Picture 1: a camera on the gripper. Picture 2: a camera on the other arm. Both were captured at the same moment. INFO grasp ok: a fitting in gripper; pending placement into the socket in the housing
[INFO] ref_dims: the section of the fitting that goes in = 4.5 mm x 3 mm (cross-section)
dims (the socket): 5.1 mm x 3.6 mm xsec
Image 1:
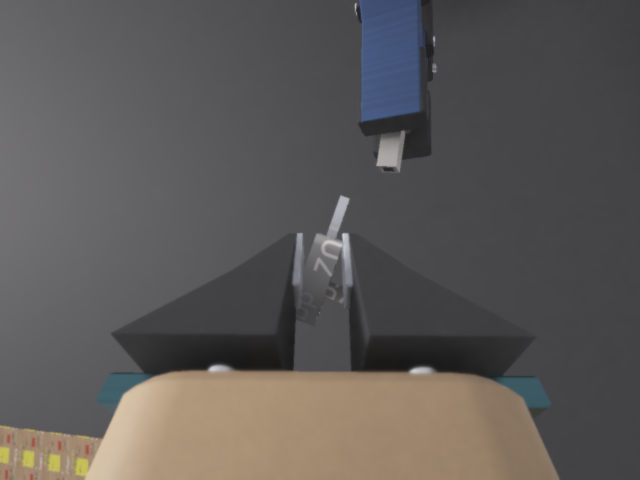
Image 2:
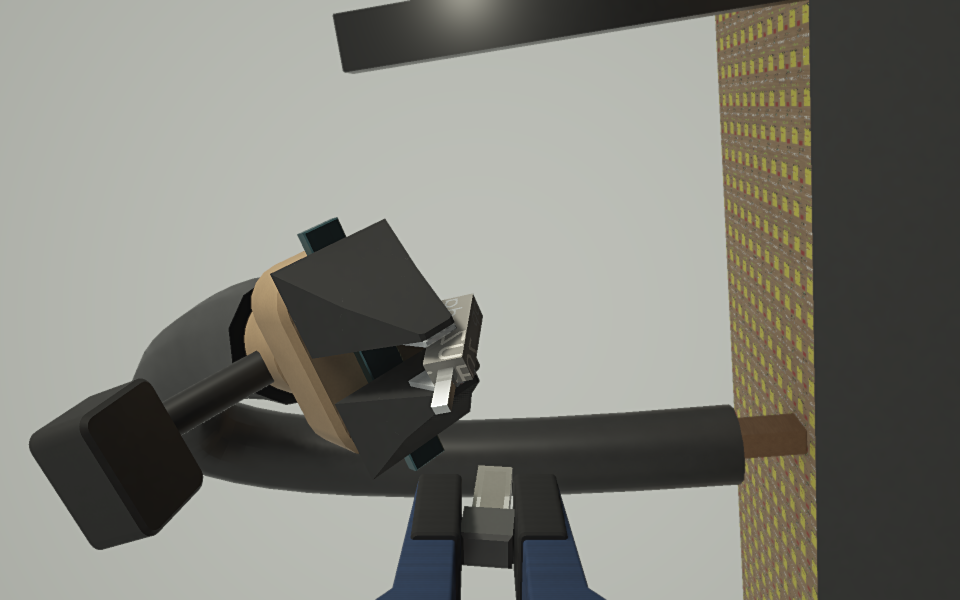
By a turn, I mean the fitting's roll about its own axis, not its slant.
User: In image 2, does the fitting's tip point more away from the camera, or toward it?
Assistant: Toward
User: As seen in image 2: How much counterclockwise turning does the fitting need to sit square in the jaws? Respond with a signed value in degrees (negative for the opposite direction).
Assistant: 5.8
